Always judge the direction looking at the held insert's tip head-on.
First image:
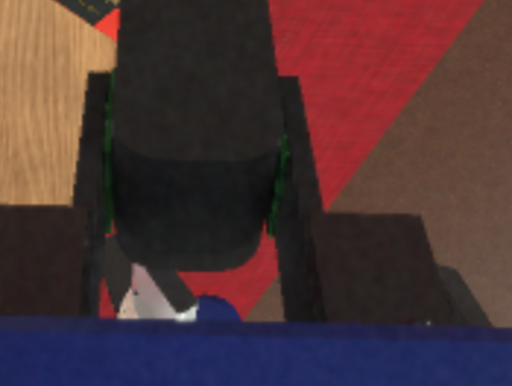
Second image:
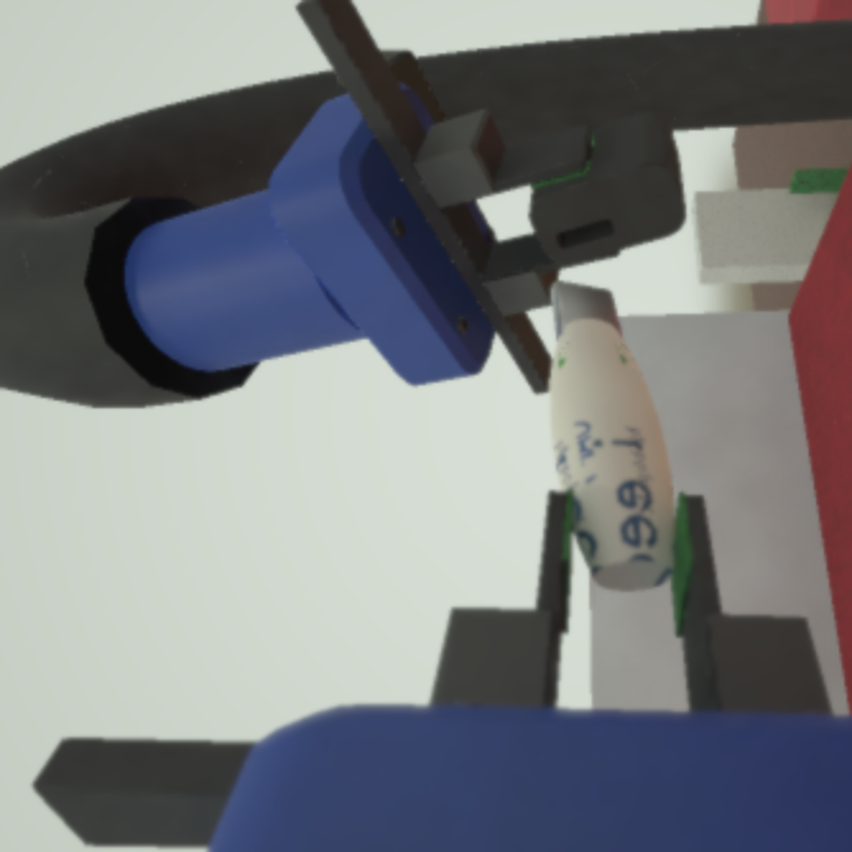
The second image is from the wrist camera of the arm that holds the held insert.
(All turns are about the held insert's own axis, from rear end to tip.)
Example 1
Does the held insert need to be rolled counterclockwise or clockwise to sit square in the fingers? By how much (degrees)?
clockwise, 16°
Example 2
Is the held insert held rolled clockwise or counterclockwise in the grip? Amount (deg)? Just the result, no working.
counterclockwise, 16°
